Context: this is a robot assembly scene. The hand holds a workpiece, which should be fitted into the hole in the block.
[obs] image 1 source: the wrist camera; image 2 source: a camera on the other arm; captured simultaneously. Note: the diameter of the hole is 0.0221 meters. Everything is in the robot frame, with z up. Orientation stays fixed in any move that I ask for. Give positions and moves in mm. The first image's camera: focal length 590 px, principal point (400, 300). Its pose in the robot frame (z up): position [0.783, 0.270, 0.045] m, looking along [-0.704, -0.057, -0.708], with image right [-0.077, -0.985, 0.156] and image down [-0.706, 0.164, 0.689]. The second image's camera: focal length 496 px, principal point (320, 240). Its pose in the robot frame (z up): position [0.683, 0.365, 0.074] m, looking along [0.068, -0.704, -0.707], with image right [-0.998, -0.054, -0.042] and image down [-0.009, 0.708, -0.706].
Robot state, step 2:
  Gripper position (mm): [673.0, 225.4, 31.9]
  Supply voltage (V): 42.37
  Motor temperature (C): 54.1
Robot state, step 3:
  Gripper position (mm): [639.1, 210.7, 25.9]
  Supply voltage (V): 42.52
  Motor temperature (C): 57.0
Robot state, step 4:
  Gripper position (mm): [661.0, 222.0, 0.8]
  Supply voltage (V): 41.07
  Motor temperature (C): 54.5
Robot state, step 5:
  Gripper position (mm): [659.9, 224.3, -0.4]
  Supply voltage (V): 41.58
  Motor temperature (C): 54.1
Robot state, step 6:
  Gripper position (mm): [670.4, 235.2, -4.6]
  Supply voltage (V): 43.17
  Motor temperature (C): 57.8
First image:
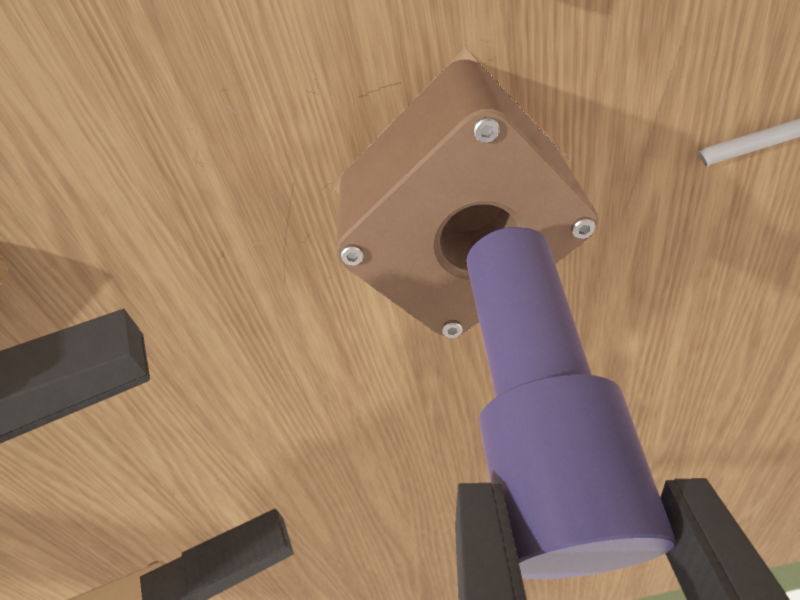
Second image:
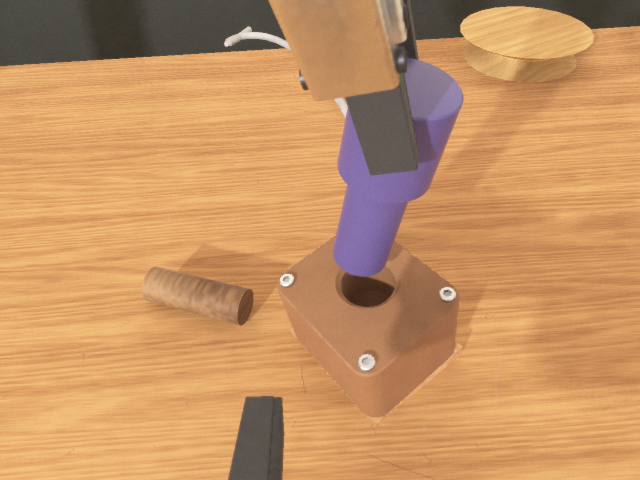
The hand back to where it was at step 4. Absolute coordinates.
[661.0, 222.0, 0.8]
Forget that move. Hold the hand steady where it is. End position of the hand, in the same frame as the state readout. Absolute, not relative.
[670.4, 235.2, -4.6]
